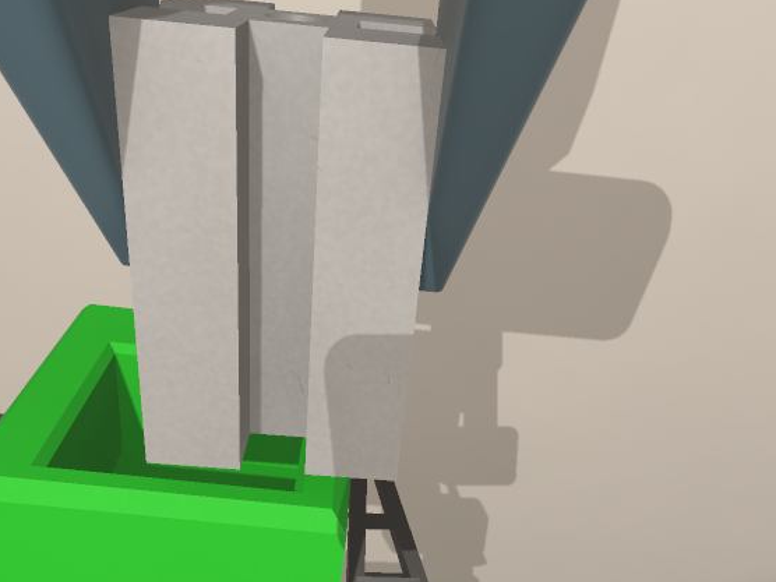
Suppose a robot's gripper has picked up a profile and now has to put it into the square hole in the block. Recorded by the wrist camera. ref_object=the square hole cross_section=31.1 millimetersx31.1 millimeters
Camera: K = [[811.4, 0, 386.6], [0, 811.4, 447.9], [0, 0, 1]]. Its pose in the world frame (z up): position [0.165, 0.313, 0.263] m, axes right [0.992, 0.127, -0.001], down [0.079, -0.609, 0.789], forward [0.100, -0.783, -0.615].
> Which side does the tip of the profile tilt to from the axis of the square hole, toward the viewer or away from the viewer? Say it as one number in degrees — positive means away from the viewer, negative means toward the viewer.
-2

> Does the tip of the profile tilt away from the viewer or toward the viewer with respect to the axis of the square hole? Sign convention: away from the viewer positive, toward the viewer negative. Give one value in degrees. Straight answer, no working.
-2

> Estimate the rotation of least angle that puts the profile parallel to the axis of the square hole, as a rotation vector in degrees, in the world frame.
[2, -1, -2]

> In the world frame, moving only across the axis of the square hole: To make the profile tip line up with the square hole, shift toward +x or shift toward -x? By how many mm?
-x, 12.9 mm

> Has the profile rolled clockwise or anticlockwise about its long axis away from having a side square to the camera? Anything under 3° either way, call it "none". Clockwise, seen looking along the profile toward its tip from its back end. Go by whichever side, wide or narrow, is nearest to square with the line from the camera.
Clockwise

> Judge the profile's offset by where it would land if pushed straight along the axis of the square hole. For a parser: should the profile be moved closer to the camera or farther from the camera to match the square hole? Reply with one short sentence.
It should be moved farther from the camera.

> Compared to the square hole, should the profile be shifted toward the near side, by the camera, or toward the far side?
Toward the far side, 5.8 mm.

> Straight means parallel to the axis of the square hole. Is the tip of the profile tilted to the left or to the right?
The tip is tilted to the right.

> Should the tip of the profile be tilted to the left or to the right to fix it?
The tip should be tilted to the left.

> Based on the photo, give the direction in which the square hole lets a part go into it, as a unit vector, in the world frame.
[0.00, -0.95, 0.30]

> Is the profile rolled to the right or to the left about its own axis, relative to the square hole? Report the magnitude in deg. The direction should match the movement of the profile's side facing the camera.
0°

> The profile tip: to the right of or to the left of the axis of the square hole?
Right

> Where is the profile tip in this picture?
[285, 410]

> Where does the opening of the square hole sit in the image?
[195, 408]

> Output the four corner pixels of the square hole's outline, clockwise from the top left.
[114, 346], [313, 367], [294, 485], [44, 460]

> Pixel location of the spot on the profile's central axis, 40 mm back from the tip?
[293, 93]

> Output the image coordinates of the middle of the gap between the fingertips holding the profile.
[289, 244]

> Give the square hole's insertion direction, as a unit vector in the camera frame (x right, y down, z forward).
[-0.12, 0.82, 0.56]

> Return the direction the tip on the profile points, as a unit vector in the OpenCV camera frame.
[-0.09, 0.84, 0.53]

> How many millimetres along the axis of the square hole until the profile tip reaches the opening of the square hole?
3.9 mm

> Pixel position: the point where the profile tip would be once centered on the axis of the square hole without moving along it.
[194, 384]

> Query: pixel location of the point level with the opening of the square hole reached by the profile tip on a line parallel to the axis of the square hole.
[284, 433]
